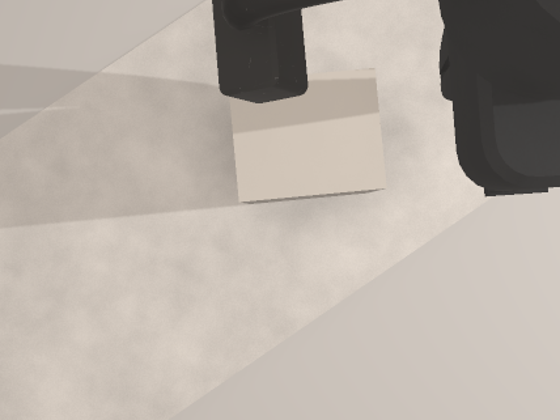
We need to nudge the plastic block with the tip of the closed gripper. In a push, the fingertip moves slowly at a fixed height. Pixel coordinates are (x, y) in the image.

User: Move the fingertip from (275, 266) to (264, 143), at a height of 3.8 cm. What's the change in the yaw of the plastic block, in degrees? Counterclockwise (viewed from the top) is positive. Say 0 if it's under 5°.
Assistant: -41
